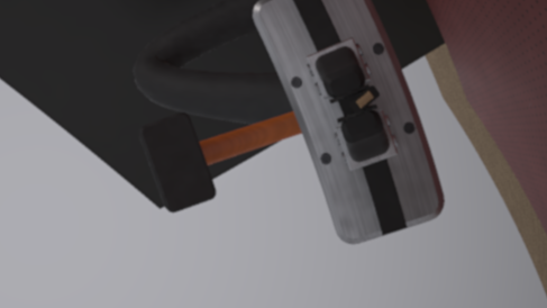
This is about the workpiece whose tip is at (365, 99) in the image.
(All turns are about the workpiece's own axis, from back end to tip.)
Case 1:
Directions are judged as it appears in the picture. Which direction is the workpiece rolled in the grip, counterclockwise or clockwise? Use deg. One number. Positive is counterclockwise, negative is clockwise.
+16.7

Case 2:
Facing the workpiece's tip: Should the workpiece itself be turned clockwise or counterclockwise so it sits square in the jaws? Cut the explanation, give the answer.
Clockwise

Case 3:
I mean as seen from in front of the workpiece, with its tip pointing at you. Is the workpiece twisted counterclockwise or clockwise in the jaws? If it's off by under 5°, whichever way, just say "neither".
Counterclockwise

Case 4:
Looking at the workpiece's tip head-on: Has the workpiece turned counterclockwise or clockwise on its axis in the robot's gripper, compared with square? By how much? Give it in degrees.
16.7° counterclockwise
